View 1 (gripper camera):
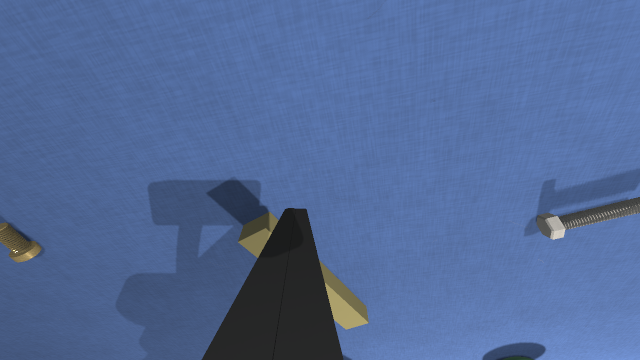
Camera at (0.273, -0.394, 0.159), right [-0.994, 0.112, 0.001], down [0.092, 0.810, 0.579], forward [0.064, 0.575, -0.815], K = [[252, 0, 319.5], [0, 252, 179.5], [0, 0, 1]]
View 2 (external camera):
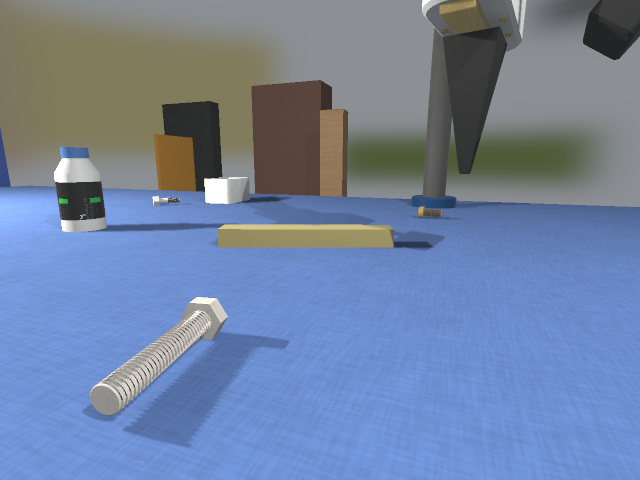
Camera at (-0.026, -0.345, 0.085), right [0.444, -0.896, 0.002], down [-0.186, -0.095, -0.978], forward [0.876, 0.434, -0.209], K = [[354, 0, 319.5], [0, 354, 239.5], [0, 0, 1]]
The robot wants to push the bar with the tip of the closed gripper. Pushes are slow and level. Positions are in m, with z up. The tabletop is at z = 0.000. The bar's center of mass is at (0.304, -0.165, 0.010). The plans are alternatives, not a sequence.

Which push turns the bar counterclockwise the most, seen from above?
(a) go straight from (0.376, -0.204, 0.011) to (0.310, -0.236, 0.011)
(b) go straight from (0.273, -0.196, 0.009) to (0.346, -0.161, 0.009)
(b)
